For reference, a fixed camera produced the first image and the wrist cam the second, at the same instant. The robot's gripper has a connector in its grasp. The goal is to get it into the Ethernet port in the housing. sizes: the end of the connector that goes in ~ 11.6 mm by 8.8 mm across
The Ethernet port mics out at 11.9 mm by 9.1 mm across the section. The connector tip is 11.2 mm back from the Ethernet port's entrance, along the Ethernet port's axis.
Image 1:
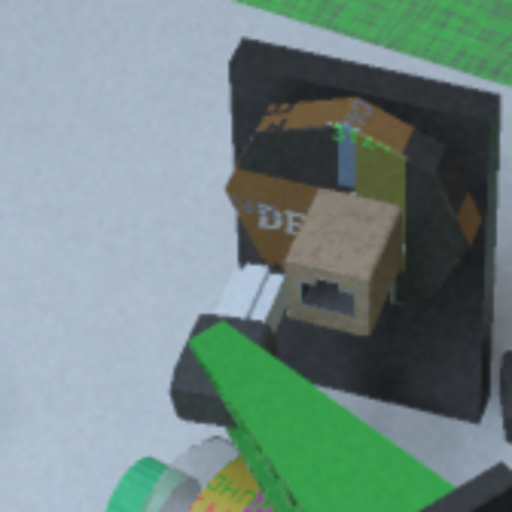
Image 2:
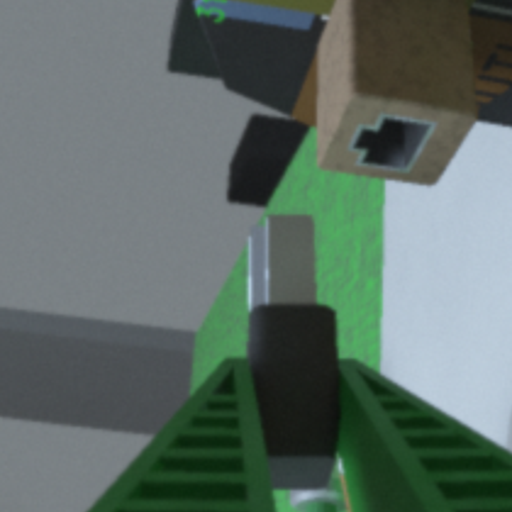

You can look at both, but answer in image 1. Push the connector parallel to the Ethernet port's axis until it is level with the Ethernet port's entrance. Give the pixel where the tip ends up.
(279, 246)

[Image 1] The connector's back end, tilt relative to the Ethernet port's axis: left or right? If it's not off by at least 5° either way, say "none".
none

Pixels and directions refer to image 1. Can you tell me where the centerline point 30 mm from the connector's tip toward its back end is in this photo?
(215, 387)

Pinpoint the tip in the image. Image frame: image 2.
(287, 234)

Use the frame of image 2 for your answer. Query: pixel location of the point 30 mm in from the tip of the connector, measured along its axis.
(292, 430)

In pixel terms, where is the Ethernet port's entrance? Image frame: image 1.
(327, 298)

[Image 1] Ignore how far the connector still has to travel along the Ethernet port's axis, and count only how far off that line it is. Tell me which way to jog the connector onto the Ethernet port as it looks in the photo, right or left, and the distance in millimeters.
Right, 14.2 millimeters

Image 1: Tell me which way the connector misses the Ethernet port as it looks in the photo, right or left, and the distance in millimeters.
Left, 14.2 millimeters

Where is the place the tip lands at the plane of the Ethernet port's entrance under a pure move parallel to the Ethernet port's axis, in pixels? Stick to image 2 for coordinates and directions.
(289, 169)

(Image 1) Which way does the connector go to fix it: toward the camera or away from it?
Away from the camera, 9.4 mm.

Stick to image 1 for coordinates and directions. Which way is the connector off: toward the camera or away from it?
Toward the camera, 9.4 mm.

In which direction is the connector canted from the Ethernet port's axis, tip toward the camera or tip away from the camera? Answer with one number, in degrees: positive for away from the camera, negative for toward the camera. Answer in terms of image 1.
-3

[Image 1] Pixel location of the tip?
(262, 282)

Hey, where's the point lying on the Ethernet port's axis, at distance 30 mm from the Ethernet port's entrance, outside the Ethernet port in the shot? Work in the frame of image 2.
(400, 333)

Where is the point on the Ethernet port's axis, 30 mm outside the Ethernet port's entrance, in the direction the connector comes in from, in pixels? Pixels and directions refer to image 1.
(282, 397)

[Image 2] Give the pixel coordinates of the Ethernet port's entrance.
(395, 144)

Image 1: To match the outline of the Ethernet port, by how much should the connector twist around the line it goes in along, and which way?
Clockwise, 9°.
